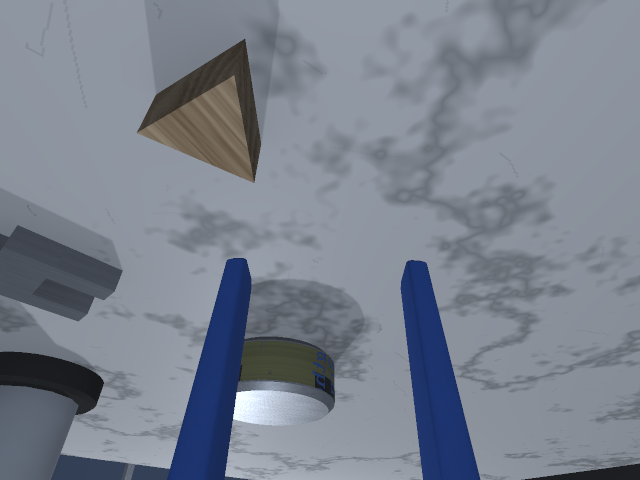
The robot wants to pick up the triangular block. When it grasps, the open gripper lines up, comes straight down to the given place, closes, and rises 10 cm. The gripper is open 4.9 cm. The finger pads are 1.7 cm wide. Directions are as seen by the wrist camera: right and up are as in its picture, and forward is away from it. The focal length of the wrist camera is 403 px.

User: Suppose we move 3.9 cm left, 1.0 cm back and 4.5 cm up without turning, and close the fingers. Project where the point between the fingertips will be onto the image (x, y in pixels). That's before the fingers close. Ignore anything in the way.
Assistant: (193, 119)

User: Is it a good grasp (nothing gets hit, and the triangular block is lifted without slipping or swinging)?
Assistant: Yes.
